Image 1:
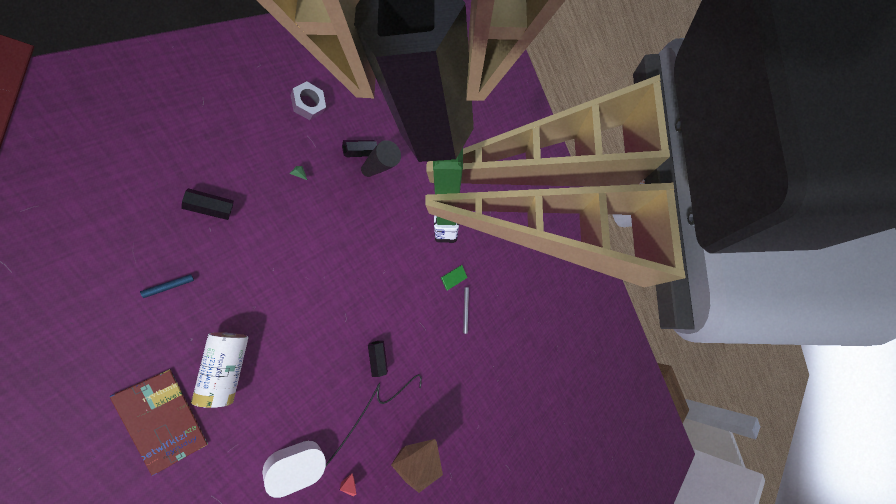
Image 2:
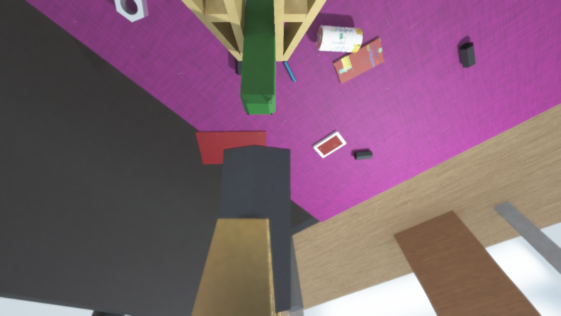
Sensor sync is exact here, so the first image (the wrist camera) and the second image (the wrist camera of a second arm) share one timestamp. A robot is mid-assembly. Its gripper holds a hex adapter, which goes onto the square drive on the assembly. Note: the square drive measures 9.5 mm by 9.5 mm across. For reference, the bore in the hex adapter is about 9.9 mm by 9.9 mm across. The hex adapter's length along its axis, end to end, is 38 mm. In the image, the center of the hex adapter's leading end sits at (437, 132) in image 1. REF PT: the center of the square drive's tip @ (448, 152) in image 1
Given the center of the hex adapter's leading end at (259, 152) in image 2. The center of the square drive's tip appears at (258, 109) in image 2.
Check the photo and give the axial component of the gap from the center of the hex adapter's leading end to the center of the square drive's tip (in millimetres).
12.1
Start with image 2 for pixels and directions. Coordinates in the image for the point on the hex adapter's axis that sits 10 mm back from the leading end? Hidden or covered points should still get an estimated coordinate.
(258, 188)
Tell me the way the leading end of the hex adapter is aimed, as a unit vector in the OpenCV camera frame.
[0.01, -0.98, 0.17]
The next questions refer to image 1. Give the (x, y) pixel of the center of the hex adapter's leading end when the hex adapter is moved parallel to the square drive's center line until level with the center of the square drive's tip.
(437, 153)
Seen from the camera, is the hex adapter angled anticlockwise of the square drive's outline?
Yes
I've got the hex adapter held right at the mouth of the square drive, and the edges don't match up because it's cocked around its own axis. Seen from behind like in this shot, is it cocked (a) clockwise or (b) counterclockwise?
b
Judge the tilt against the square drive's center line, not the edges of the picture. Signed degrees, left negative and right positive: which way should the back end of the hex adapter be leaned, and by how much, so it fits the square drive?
+7°
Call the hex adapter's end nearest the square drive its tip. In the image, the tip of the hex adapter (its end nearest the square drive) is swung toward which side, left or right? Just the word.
right
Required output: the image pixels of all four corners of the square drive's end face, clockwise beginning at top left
(436, 141), (460, 141), (460, 164), (435, 163)
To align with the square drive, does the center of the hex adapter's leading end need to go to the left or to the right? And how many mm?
3.3 mm right
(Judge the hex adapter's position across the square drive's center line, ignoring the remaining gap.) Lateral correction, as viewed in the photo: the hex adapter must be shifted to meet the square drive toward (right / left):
Right
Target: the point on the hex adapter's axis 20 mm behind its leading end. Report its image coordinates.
(424, 82)
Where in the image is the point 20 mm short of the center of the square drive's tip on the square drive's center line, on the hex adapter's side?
(449, 114)
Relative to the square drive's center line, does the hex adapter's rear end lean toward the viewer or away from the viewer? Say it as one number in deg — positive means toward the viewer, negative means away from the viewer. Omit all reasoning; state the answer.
-1
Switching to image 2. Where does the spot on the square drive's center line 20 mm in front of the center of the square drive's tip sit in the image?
(256, 177)
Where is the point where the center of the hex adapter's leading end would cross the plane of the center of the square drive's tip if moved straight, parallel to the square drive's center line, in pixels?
(260, 114)
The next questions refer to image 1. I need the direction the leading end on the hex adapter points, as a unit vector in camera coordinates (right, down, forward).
[0.11, 0.22, 0.97]
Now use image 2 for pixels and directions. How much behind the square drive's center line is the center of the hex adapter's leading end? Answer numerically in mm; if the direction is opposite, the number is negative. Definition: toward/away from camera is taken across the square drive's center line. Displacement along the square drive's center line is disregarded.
3.2
